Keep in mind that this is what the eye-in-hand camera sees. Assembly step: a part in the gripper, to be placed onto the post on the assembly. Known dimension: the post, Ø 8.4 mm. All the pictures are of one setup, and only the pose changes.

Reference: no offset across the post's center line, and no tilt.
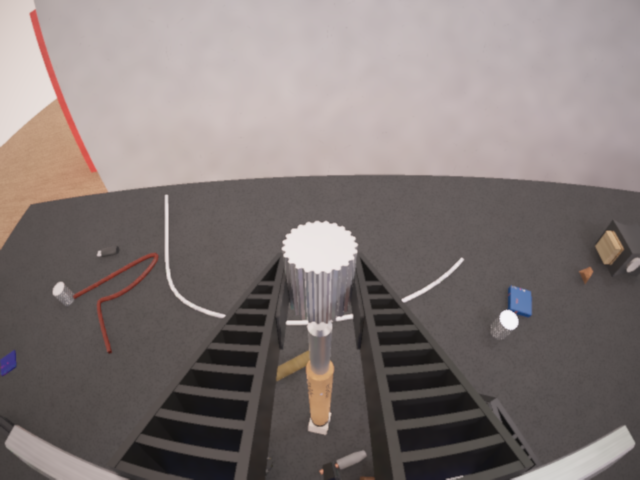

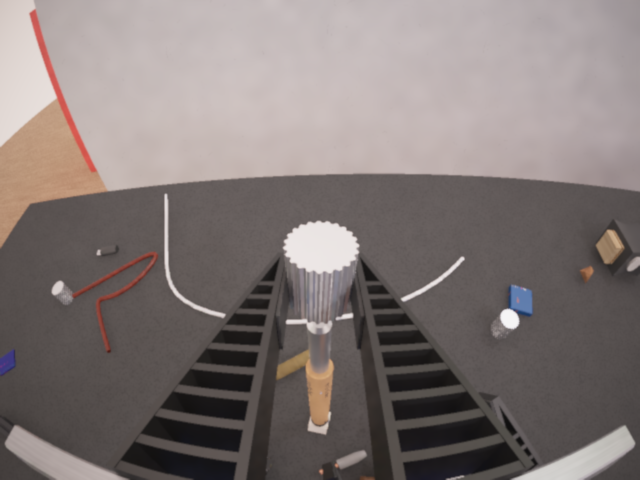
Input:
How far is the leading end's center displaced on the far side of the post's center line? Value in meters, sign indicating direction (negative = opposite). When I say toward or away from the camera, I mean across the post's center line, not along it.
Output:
0.0000
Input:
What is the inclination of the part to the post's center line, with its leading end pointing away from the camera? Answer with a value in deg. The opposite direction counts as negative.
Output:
0
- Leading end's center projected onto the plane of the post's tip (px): [319, 321]
